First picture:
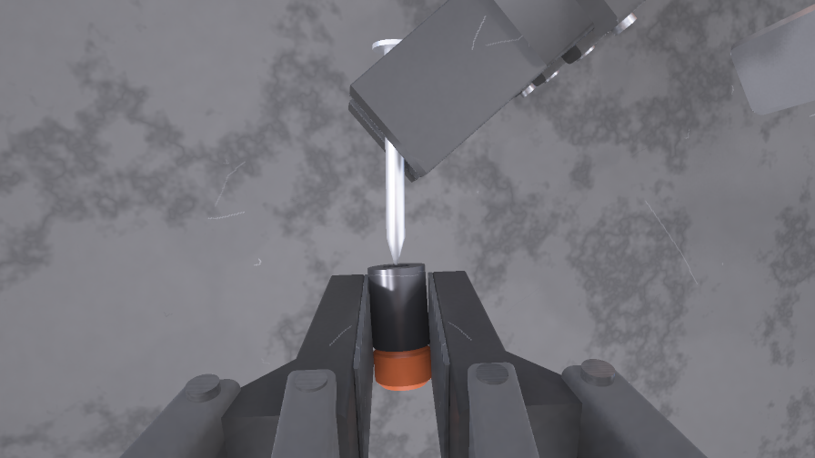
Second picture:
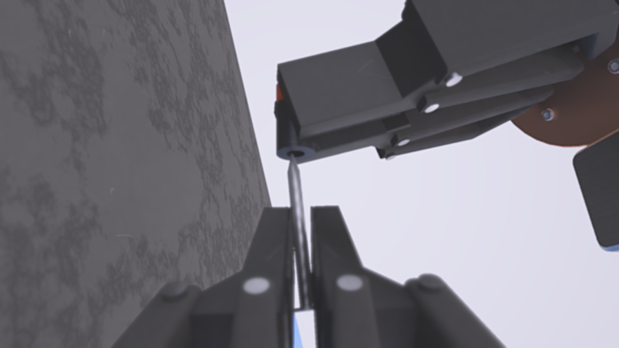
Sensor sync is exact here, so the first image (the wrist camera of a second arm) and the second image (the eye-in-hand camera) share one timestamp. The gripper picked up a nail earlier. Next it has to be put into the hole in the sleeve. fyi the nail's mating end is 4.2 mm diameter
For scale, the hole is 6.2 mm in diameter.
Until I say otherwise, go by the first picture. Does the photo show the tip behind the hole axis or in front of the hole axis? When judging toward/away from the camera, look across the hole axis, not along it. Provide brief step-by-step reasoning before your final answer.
The first picture: tip at (396, 264), hole at (396, 266)
The second picture: tip at (291, 154), hole at (295, 153)
Let g be the gap along the axis, d the offset away from the first picture's camera, and s the offset to the right in the first picture
s ≈ 0.0 mm
In the first picture it looks 0.3 mm out along the axis: 1.0 g + 0.1 d = 0.3
In the second picture it looks -1.3 mm across the axis (right is positive): -1.0 d + 0.09 s = -1.3
Solving: g = 0.2 mm, d = 1.3 mm
So: Behind
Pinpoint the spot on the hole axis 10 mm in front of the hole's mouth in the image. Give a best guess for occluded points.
(393, 222)
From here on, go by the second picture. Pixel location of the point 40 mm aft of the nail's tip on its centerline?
(304, 279)
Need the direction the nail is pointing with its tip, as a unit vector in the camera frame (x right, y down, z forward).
[-0.11, -0.92, 0.37]
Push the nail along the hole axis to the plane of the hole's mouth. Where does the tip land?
(291, 153)
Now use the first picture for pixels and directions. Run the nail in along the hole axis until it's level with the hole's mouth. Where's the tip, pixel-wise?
(396, 265)
